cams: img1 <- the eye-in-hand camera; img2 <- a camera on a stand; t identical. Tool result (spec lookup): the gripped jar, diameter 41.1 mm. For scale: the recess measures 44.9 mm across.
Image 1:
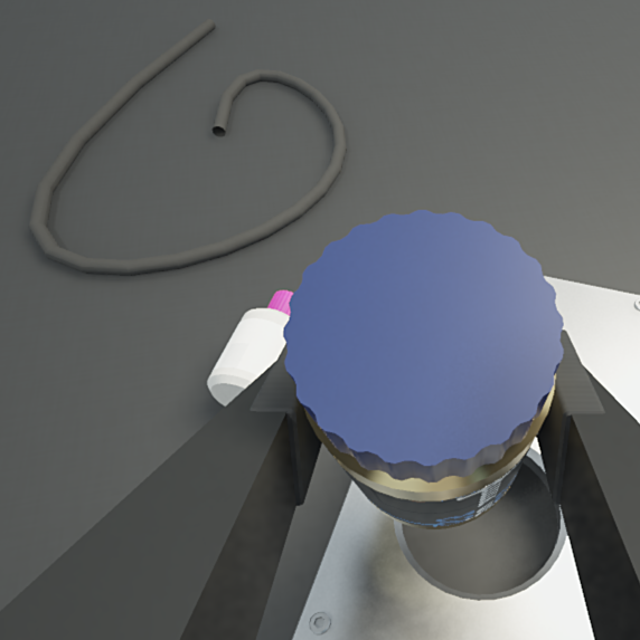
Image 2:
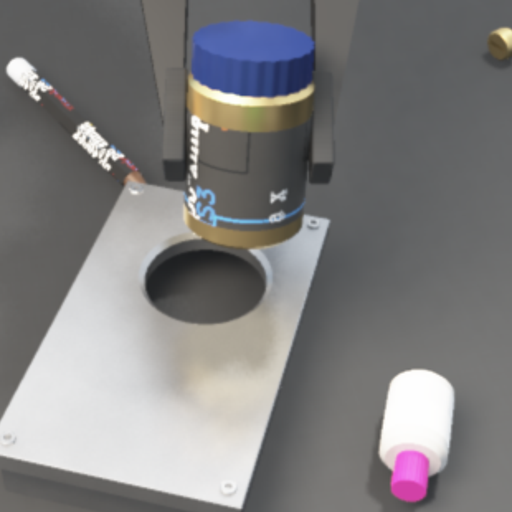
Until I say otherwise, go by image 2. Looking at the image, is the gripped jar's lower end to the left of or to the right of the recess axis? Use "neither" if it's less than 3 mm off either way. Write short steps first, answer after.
Lower end at [243, 223], recess at [206, 275]
Gap along the axis ≈ 30.4 mm
Pushed straight in, it lands at [240, 285]
Its miss has a component of 34.9 px to the right
Scale that way ≈ 2.75 px/mm
Offset = 34.9 / 2.75 = 12.7 mm
So: Right

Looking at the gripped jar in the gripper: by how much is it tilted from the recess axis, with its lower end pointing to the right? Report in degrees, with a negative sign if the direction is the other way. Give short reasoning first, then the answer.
Lower end at [243, 223]
50 mm back along its center line: [251, 88]
If it were straight, that would be at [248, 106]
The difference has a component of 3.1 px to the right
At about 3.11 px/mm, that's 3.1 / 3.11 = 1.0 mm
Its back end leans asin(1.0 / 50) = 1° that way, so its lower end points to the left
So: -1

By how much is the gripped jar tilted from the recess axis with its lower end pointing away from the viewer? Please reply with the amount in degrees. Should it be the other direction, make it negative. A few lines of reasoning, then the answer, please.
If it were straight, the gripped jar would be seen about 48° from end-on
It's seen about 62° from end-on
Its back end leans 62 - 48 = 14° away from the viewer, so its lower end points toward the viewer
So: -14

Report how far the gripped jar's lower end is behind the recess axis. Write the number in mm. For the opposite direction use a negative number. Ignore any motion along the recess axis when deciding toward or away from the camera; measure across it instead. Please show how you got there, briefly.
Image 2: lower end at [243, 223], recess at [206, 275]
Image 1: lower end at [436, 442], recess at [482, 508]
Let g be the gap along the axis, d the offset away from image 2's camera, and s the offset to the right in image 2
s ≈ 12.7 mm
In image 2 it looks 18.2 mm out along the axis: 0.71 g + 0.7 d - 0.01 s = 18.2
In image 1 it looks 13.5 mm out along the axis: 0.38 g - 0.91 d - 0.17 s = 13.5
Solving: g = 30.3 mm, d = -4.6 mm
So: -4.6

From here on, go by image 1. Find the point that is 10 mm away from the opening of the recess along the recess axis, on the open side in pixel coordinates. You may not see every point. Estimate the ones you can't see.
[484, 494]

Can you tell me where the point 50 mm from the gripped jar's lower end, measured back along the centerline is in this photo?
[429, 368]

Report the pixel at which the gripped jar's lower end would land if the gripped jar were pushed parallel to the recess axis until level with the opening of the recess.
[436, 493]

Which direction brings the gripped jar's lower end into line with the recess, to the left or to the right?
Right
